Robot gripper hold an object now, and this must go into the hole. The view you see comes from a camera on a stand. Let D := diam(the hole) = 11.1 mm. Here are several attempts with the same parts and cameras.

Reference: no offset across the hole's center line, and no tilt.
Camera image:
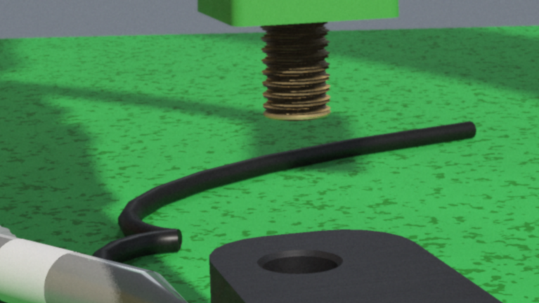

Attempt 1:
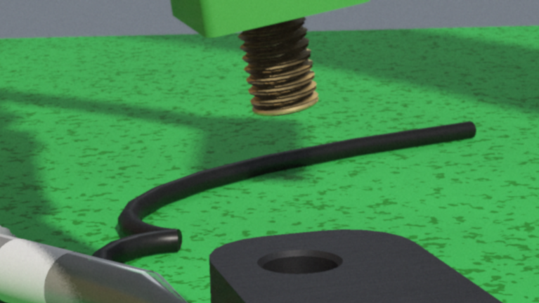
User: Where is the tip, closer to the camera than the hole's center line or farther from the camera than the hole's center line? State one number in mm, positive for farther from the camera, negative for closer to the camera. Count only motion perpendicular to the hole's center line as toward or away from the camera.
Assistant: -0.1
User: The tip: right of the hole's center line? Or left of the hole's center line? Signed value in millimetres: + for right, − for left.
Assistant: -1.6
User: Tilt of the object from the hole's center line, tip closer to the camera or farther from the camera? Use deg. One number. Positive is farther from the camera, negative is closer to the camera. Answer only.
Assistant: +5
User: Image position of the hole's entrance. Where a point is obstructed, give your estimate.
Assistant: [300, 261]

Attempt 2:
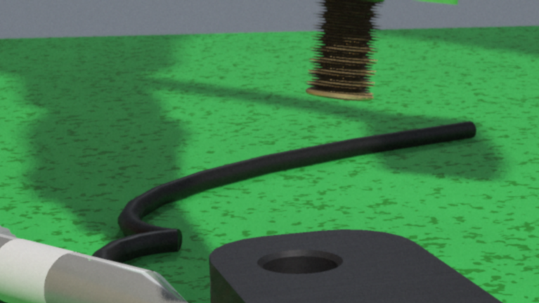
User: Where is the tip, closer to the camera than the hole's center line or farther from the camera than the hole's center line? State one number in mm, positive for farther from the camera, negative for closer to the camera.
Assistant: -2.1
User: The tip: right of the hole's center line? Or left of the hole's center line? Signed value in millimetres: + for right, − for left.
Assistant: +6.0
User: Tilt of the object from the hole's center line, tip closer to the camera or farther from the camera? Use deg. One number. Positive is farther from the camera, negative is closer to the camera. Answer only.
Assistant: -5
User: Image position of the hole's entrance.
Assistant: [300, 261]

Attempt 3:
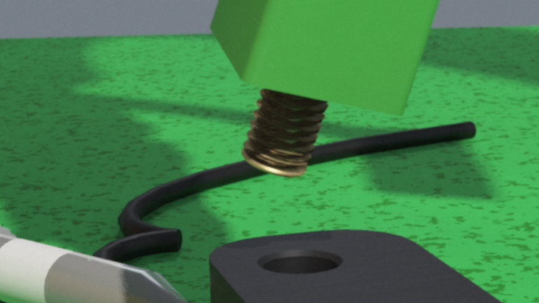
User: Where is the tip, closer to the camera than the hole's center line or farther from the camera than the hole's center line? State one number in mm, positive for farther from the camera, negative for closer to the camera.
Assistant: -2.6
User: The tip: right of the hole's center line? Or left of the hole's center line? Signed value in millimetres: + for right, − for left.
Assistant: -3.6
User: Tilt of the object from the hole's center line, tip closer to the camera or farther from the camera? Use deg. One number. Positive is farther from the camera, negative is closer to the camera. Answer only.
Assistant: +9
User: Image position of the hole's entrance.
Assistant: [300, 261]

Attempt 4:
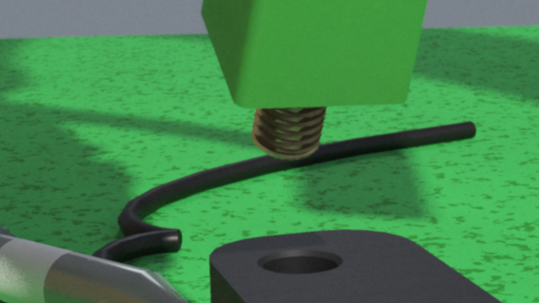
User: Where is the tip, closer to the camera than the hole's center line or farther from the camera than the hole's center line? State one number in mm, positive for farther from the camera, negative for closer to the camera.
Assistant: -4.5
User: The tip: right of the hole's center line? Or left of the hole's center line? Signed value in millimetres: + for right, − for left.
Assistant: -1.7
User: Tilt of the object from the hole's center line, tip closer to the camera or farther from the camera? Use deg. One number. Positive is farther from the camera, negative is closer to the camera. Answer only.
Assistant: +26
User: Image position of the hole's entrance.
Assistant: [300, 261]

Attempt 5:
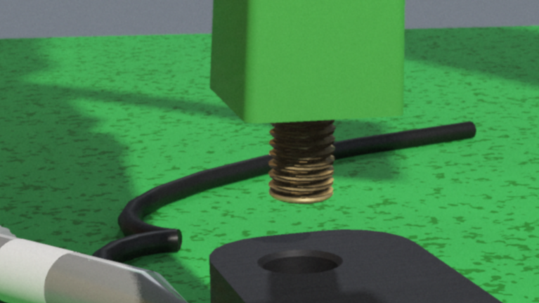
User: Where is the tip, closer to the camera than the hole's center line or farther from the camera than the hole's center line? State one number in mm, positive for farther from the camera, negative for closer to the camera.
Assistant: +6.4
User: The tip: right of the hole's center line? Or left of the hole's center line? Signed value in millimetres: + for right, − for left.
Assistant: +0.3
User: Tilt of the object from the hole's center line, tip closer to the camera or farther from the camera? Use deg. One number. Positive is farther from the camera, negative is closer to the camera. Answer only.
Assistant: +4
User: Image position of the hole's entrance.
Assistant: [300, 261]

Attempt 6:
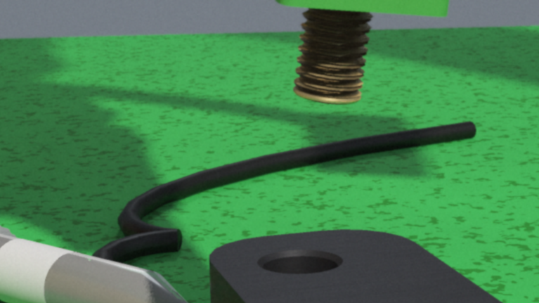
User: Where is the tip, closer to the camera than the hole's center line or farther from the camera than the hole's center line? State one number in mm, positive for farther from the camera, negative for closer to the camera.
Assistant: -1.9
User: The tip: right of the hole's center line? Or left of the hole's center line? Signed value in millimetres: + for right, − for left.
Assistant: +4.3
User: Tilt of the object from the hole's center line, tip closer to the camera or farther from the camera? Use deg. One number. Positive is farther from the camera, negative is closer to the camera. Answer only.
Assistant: +4
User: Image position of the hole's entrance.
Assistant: [300, 261]
